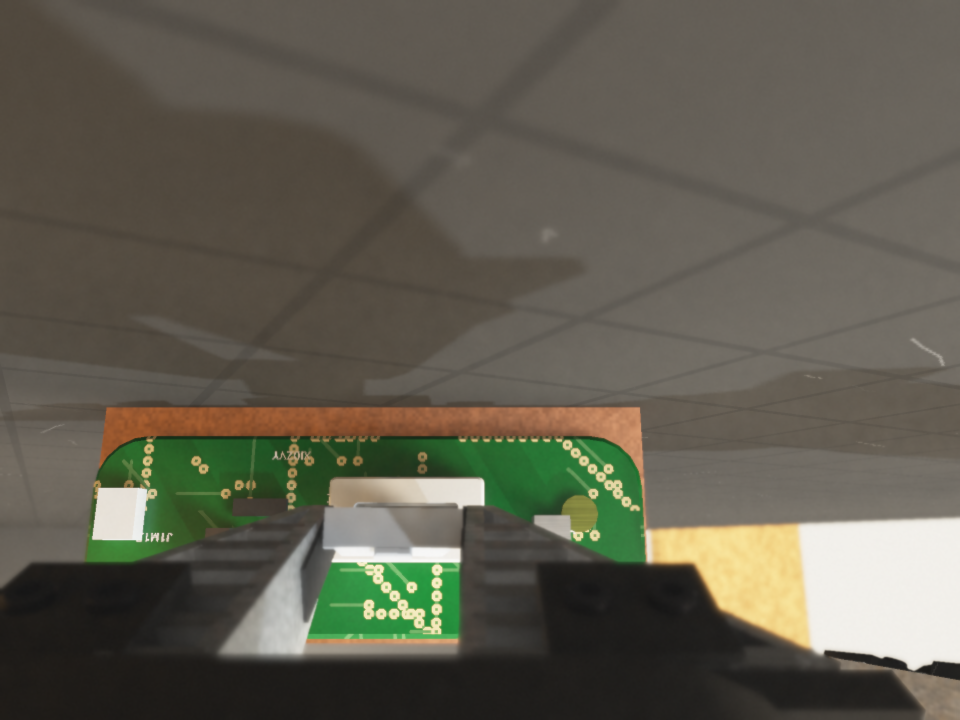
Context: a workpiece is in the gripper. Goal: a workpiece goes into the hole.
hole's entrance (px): (405, 518)
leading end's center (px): (392, 541)
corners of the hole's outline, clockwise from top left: (353, 502), (458, 502), (458, 535), (352, 535)
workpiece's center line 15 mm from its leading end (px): (393, 534)
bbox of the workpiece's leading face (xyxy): [339, 526, 444, 556]
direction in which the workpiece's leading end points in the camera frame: [-0.12, 0.30, 0.95]
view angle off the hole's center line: 6 degrees
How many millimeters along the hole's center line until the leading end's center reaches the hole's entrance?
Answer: Can't tell exactly from nearly end-on: about 0 to 14 mm. A side view would help.
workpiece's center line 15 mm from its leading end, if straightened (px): (382, 540)
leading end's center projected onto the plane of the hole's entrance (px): (393, 541)
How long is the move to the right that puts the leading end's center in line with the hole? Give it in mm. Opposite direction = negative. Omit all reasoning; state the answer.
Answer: 2
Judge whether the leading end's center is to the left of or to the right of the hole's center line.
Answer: left
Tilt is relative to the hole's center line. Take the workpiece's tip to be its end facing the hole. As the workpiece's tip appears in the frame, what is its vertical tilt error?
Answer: Tip tilted down
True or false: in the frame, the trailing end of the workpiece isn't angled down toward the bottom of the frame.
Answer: True
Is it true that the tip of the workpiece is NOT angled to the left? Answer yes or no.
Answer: no
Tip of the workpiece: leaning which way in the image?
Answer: Left
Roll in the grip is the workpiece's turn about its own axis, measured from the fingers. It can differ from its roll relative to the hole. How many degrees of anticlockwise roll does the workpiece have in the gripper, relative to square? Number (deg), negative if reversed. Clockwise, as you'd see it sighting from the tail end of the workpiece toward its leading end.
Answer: 0
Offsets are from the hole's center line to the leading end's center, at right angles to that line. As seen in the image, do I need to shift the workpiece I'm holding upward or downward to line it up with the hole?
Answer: upward
